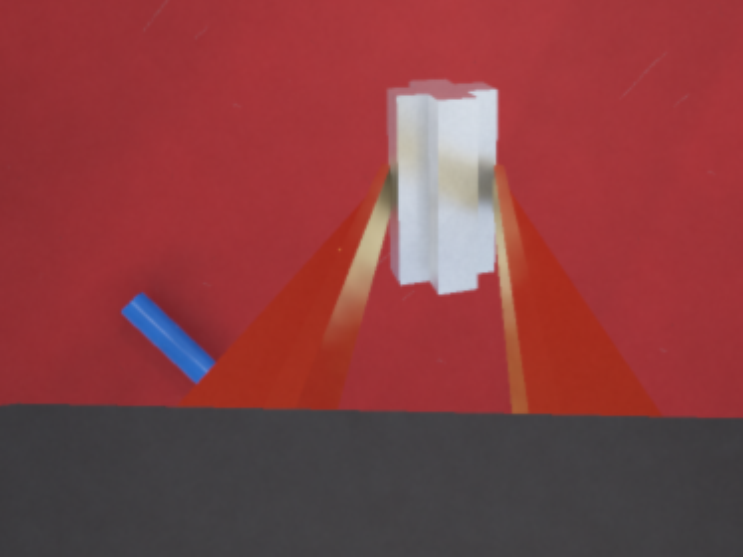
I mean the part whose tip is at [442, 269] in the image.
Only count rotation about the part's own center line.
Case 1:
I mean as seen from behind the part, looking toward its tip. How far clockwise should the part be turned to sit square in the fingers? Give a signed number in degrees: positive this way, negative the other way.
19.7
